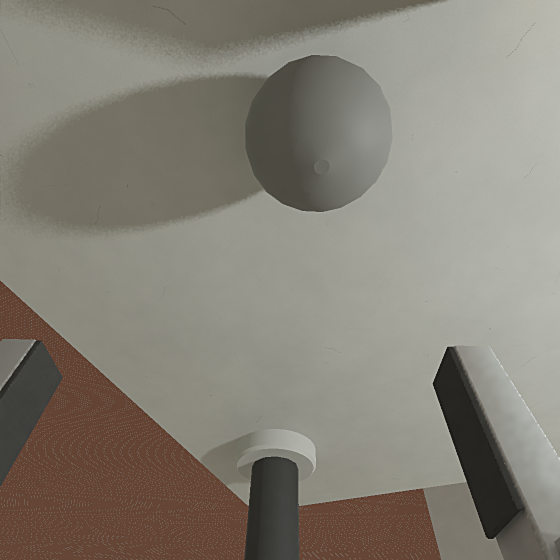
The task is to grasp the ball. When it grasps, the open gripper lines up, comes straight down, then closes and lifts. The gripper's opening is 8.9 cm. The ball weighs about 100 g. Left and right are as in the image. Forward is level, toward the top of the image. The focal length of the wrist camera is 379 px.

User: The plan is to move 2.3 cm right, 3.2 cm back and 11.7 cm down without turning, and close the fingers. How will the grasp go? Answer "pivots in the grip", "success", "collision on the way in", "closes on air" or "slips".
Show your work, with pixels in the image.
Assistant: Open fingertips: (228, 226) and (398, 227)
Their height above the table: 4.4 cm
Way in: clear.
Between the pads: nothing. They close 0.3 cm to the side of it.
Answer: closes on air
